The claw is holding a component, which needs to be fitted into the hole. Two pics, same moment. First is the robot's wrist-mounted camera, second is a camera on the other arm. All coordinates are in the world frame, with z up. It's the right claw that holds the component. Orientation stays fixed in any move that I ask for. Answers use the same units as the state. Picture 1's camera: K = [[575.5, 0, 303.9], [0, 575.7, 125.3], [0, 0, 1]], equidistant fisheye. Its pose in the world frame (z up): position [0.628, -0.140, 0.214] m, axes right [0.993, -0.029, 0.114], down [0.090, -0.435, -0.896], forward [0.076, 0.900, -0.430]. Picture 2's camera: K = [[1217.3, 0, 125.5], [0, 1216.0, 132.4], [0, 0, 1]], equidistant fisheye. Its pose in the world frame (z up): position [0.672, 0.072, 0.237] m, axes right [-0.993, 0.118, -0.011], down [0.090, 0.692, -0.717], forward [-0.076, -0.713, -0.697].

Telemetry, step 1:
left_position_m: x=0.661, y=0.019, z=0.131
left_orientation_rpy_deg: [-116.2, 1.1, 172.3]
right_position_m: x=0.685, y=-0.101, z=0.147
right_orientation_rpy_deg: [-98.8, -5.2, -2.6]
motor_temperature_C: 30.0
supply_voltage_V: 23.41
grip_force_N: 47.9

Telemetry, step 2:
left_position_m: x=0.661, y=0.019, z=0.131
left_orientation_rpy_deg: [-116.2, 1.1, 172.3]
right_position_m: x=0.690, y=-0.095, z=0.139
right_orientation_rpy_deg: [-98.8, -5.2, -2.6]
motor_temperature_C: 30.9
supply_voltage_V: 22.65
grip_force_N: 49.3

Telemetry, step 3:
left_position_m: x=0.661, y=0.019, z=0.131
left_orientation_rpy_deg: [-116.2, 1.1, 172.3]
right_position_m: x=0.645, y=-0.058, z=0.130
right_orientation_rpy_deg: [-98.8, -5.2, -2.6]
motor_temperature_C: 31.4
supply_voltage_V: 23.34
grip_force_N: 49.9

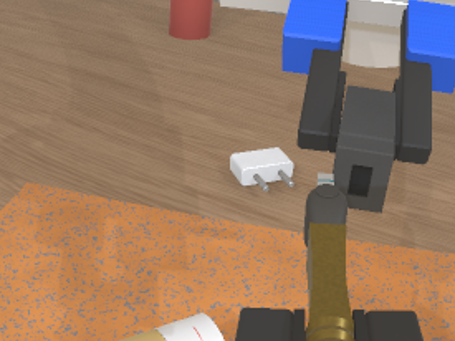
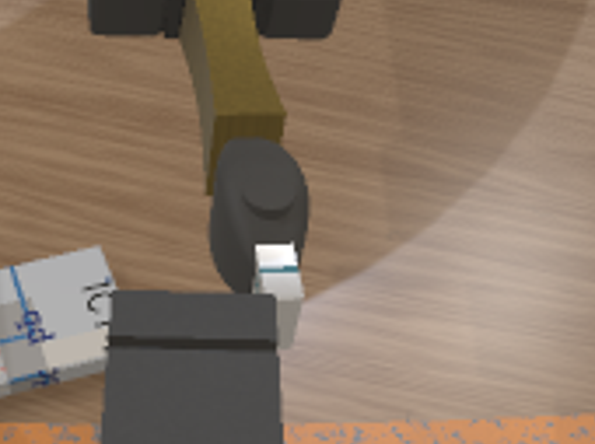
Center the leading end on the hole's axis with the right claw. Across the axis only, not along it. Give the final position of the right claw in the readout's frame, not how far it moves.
x=0.655, y=-0.060, z=0.130
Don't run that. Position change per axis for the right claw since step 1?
x=-0.040, y=0.043, z=-0.017
